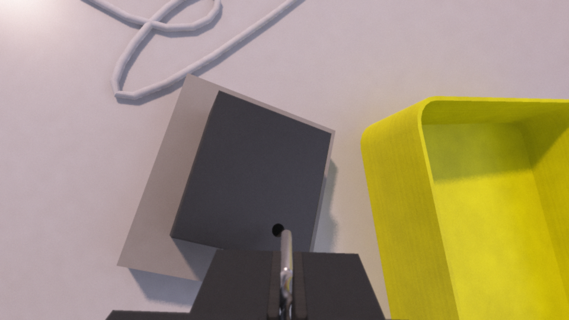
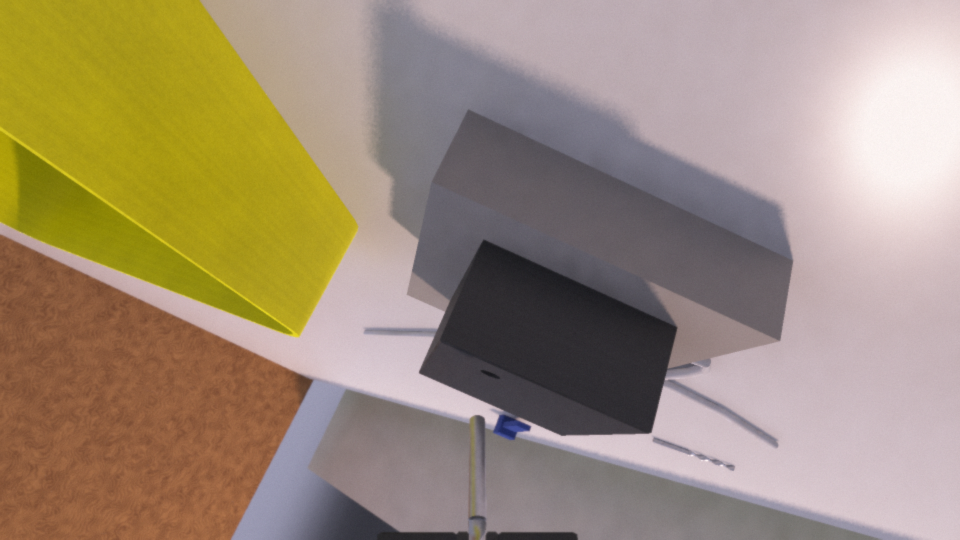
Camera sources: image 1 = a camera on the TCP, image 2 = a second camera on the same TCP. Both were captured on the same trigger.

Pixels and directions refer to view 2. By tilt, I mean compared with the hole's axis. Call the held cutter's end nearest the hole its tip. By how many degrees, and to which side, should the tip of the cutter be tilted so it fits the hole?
18° to the right
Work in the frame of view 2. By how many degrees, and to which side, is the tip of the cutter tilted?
18° to the left
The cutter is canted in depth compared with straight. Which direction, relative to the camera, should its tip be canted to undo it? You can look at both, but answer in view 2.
Toward the camera
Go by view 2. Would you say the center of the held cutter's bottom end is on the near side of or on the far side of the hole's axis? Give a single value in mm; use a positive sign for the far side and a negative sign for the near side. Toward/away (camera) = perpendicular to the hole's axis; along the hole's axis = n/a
-1.1
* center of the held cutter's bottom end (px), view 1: (286, 233)
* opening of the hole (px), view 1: (278, 230)
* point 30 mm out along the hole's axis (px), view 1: (313, 232)
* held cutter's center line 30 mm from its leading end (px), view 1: (286, 290)
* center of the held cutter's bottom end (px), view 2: (477, 418)
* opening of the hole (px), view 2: (490, 374)
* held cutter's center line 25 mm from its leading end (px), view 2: (477, 530)
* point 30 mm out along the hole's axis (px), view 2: (441, 501)
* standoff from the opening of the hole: 10.8 mm
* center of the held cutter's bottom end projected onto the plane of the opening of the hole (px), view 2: (493, 374)
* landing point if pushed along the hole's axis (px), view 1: (275, 233)
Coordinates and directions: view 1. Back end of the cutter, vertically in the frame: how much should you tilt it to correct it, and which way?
28°, up
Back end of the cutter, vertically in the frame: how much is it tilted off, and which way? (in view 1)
28°, down
